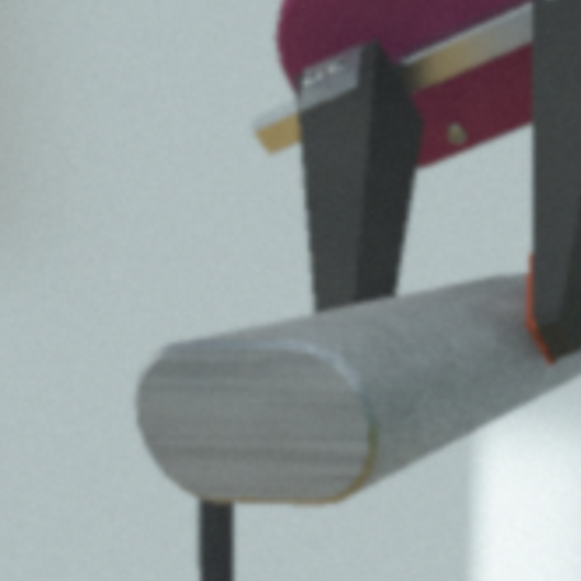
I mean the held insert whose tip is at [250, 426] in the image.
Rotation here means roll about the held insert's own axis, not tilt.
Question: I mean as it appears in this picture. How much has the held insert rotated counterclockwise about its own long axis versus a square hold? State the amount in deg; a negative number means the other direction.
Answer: -16.4
